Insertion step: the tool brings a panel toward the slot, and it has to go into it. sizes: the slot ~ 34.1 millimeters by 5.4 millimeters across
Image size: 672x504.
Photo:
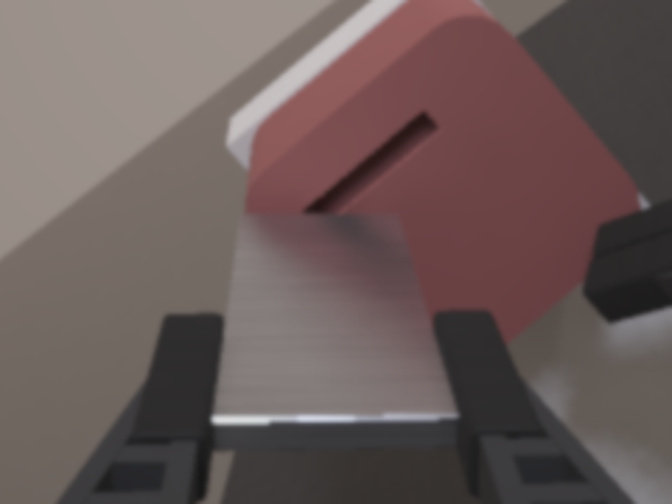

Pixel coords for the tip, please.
[319, 224]

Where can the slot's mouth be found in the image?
[371, 170]

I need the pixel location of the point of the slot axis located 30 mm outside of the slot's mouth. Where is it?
[386, 229]

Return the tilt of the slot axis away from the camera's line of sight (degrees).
21 degrees

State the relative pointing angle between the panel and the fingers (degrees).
0 degrees

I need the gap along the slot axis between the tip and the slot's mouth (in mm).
3.5 mm

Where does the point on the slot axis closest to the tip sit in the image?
[372, 176]

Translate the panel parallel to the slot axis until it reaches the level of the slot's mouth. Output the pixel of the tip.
[318, 217]

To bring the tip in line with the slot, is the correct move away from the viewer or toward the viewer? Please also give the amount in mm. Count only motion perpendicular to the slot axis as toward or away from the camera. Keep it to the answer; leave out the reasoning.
Toward, 8.2 mm

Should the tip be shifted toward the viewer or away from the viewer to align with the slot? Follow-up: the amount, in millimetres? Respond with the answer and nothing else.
Toward, 8.2 mm

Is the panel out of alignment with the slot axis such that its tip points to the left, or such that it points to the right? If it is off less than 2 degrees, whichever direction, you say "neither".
neither

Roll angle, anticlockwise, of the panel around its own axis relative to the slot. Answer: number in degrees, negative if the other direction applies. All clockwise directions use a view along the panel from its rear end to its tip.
-41

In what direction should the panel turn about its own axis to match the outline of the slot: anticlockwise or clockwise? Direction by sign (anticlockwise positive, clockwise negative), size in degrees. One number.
41

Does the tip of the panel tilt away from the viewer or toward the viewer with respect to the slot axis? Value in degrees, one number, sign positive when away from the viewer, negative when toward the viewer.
1
